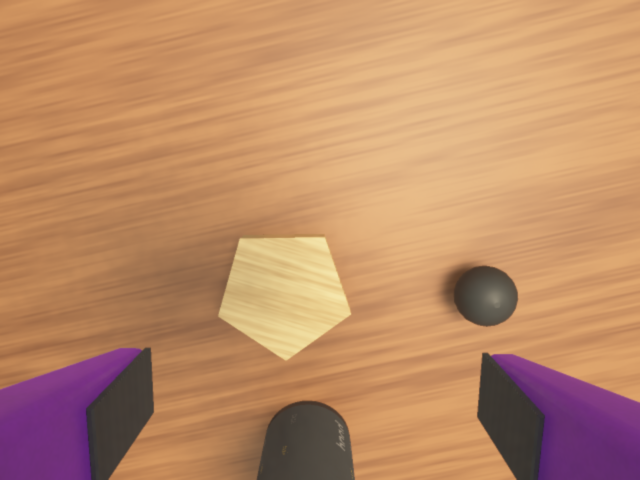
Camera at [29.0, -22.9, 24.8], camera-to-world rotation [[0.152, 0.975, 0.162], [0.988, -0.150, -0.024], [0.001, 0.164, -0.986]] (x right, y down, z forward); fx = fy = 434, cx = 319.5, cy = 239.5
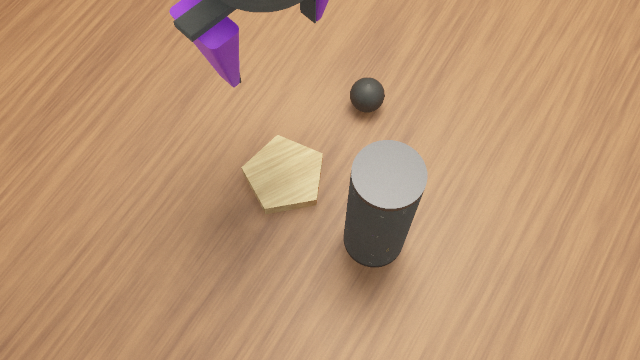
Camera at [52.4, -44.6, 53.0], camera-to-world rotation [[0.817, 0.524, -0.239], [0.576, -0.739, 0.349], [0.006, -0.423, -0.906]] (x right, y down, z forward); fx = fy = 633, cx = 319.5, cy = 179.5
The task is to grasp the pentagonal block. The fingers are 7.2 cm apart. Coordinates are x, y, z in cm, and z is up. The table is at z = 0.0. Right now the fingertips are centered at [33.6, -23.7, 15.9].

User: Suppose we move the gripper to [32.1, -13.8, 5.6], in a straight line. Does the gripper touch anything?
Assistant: No.

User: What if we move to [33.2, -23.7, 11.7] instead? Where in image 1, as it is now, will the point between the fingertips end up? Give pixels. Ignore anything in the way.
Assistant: [315, 305]
